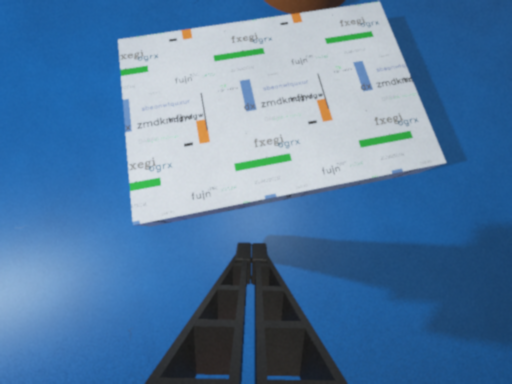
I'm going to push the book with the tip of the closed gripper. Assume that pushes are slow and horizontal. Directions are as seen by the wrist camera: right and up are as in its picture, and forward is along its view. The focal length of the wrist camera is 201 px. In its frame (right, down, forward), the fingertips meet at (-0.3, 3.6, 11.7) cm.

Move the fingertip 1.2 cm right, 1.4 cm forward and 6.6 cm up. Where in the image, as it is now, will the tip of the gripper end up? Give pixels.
(270, 146)

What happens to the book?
It slides along with almost no turn.

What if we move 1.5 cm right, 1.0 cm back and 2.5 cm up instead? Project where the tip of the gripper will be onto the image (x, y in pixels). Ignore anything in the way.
(278, 212)

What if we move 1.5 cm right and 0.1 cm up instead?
(278, 251)
